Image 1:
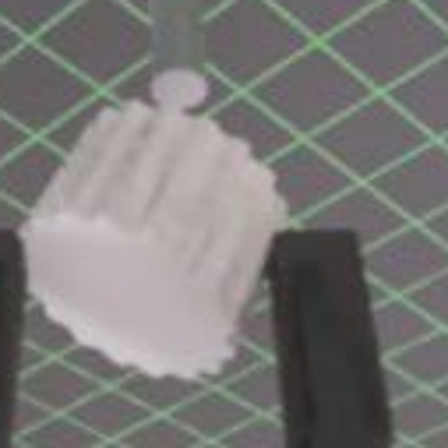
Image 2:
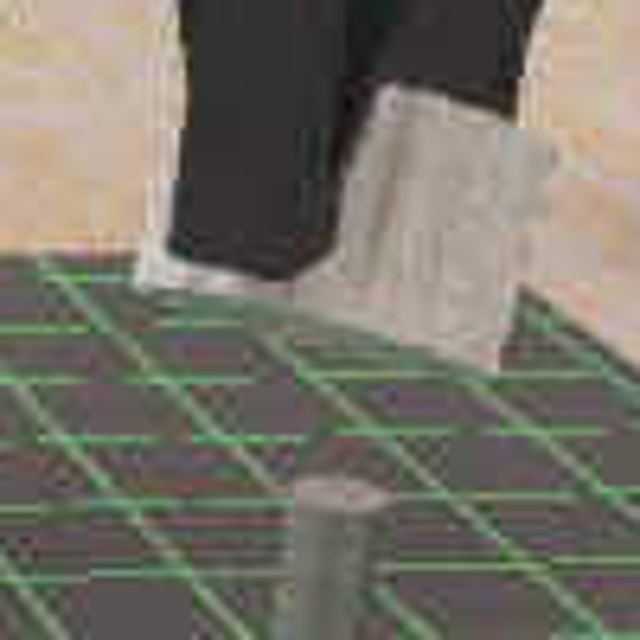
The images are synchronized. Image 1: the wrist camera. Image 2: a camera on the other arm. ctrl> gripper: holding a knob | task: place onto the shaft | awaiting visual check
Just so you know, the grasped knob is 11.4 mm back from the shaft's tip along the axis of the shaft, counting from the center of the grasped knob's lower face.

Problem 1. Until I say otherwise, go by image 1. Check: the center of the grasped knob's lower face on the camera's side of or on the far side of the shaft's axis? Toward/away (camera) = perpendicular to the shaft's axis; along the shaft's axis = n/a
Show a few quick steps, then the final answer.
Image 1: leading end at (182, 184), shaft at (178, 89)
Image 2: leading end at (310, 332), shaft at (340, 494)
Let g be the gap along the axis, d the offset away from image 1's camera, and s the offset to the right in image 1
s ≈ 0.0 mm
In image 1 it looks 10.8 mm out along the axis: 0.72 g + 0.69 d = 10.8
In image 2 it looks -3.6 mm across the axis (right is positive): -0.96 d - 0.28 s = -3.6
Solving: g = 11.4 mm, d = 3.8 mm
Final answer: far side

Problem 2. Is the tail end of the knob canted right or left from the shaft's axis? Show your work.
Leading end at (182, 184)
10 mm back along its center line: (146, 251)
If it were straight, that would be at (184, 257)
The difference has a component of 38.0 px left
At about 9.2 px/mm, that's 38.0 / 9.2 = 4.1 mm
Its tail end leans asin(4.1 / 10) = 24° that way, so its leading end points right
Final answer: left
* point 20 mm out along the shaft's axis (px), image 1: (183, 225)
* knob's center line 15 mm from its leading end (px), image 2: (368, 128)
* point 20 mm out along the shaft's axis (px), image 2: (379, 227)
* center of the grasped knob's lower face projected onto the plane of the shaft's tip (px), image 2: (289, 482)
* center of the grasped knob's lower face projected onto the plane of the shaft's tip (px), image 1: (180, 110)

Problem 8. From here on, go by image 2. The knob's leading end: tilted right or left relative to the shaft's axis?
left

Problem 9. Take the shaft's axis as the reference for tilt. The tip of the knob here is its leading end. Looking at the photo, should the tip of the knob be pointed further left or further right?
It should be pointed further right.
